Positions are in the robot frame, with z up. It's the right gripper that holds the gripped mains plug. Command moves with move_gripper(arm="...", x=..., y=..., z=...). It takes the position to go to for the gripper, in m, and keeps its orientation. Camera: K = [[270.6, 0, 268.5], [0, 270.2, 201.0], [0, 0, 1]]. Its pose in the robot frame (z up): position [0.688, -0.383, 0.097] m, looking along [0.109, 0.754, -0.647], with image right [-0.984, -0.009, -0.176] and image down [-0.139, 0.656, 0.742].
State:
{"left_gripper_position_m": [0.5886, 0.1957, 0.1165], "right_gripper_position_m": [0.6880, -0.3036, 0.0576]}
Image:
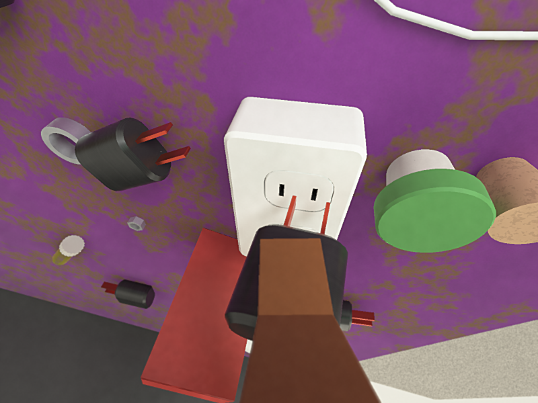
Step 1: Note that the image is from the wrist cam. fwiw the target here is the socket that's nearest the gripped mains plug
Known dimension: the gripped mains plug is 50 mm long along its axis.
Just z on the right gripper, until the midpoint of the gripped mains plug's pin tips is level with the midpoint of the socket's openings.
move_gripper(arm="right", x=0.6880, y=-0.3036, z=0.0541)
